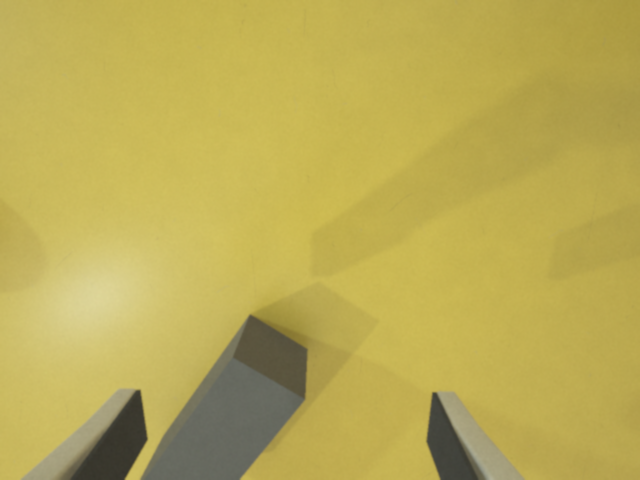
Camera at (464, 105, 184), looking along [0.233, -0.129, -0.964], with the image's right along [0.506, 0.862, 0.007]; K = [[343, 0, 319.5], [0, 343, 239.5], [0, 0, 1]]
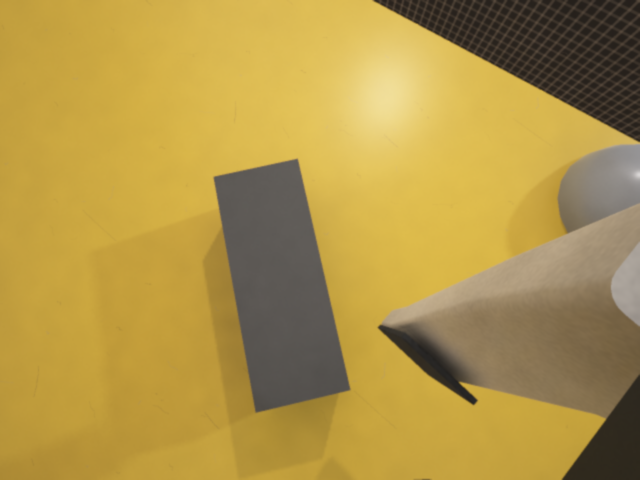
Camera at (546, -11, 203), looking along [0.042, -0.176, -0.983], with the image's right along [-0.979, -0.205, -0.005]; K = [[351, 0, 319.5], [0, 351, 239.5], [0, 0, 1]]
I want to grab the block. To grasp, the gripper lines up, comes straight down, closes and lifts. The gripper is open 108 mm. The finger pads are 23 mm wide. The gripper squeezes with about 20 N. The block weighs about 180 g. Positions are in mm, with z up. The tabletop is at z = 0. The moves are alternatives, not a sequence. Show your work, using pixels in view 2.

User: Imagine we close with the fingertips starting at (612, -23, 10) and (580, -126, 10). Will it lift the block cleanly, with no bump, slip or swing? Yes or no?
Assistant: Open fingertips: (210, 259) and (305, 103)
Their height above the table: 10 mm
Way in: clear.
The fingers overlap it by 33 mm from their tips.
They meet a corner or a slope.
That's too steep for friction to hold.
Answer: No

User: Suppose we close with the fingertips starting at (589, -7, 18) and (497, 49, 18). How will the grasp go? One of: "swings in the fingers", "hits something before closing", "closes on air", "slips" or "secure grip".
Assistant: Open fingertips: (239, 295) and (396, 451)
Their height above the table: 18 mm
Way in: a finger hits the block at (233, 287).
Answer: hits something before closing
